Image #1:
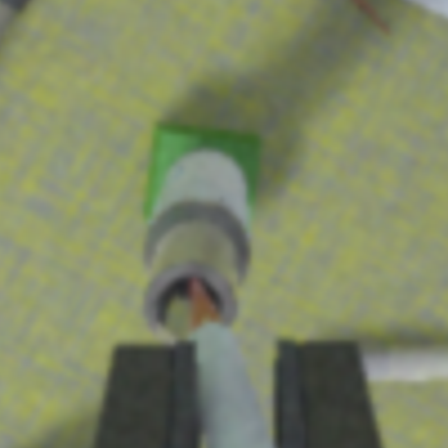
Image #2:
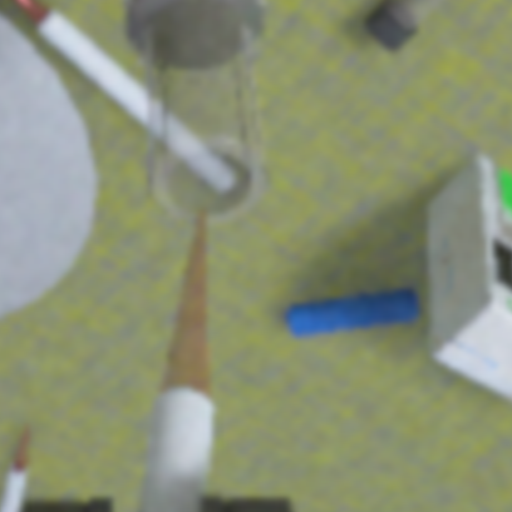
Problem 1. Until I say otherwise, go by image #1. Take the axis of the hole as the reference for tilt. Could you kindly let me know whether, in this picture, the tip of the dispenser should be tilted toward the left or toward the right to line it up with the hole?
The tip should be tilted toward the right.
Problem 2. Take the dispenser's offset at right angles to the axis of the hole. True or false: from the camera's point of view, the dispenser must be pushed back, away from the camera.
True
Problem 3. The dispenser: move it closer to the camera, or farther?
Farther
